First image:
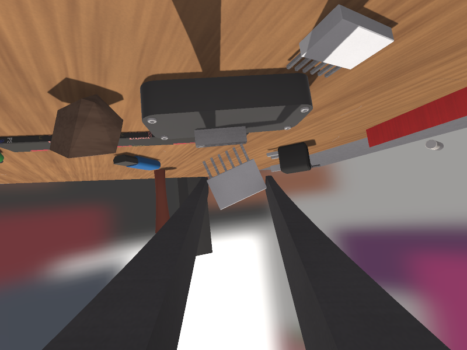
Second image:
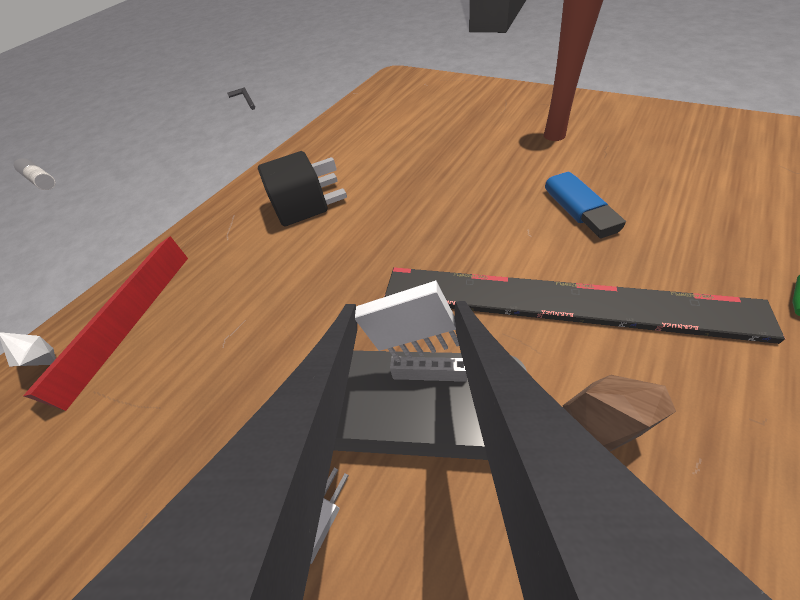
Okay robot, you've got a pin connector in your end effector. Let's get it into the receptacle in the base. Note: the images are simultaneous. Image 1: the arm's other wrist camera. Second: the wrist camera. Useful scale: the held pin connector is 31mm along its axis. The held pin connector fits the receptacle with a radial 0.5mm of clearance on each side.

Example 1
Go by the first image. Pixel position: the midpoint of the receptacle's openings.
(221, 144)

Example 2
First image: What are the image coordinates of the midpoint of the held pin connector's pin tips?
(222, 152)

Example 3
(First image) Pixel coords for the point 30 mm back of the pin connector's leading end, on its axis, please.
(242, 196)

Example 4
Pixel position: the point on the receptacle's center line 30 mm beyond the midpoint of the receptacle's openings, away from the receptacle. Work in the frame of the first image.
(226, 193)

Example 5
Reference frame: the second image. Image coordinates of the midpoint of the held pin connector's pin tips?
(428, 352)

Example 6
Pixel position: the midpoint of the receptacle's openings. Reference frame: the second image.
(428, 363)

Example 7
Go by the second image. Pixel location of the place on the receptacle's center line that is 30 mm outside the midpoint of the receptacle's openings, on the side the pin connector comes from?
(423, 321)

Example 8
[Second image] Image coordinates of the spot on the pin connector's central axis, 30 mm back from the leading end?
(395, 301)

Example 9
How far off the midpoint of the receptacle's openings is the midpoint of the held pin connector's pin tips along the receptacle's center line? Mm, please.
5 mm

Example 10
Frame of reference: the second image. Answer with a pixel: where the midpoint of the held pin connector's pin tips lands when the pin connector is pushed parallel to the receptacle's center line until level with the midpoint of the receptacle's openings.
(428, 358)

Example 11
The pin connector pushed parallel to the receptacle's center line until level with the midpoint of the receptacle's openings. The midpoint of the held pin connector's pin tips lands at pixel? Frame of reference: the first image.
(221, 145)

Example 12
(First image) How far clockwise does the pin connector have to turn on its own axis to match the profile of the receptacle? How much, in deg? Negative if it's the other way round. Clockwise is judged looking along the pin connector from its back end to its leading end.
6

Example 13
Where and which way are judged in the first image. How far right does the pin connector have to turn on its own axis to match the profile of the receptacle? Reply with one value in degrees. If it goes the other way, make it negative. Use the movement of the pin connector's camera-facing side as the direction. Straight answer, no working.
6

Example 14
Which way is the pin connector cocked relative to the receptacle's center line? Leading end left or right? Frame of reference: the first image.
Left

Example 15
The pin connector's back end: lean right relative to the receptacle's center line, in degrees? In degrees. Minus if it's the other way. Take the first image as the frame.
19

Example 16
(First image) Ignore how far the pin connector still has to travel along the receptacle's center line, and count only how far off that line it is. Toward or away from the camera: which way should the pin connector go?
Toward the camera

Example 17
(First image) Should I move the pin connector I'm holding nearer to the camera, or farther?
I should move it nearer.

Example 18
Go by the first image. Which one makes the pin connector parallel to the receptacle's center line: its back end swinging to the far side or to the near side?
Near side

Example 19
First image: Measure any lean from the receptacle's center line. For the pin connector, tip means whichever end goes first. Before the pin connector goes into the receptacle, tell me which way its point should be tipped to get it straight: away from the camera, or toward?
Away

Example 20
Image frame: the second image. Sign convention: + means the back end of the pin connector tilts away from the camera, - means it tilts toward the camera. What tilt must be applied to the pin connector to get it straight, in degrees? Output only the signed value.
-11

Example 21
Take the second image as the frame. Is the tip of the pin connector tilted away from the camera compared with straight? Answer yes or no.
no

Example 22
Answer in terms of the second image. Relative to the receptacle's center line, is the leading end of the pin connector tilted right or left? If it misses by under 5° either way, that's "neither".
Right

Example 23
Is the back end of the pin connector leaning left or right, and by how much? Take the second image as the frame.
Left, 18°
